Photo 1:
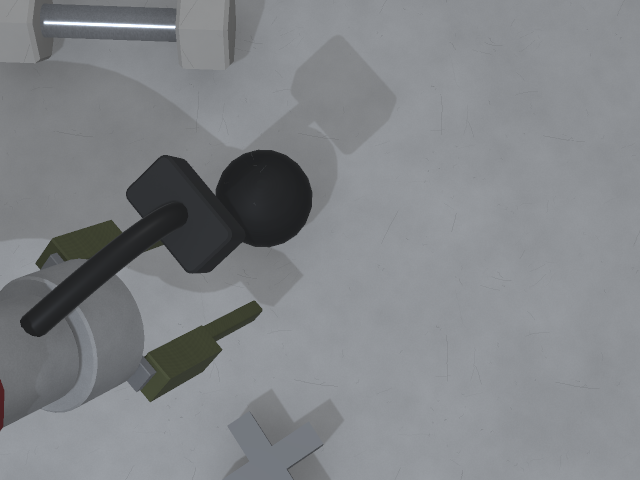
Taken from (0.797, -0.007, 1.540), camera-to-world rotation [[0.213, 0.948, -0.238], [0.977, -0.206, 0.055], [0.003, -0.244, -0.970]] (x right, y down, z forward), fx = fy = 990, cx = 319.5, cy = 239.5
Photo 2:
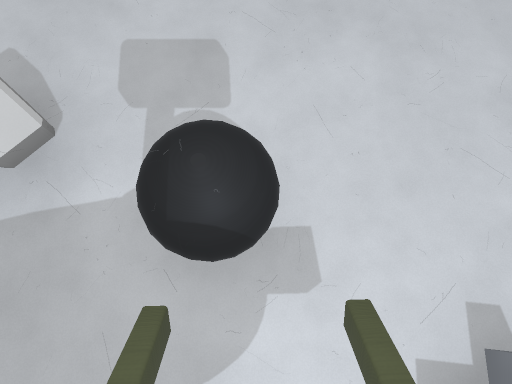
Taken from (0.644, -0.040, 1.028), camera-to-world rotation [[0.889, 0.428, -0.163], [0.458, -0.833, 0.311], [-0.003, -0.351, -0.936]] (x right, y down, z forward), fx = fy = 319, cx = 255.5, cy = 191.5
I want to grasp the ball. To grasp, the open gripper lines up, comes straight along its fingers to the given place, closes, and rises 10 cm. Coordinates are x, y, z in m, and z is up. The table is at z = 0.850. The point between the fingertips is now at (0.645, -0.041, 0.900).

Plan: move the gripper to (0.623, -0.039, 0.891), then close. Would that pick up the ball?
No
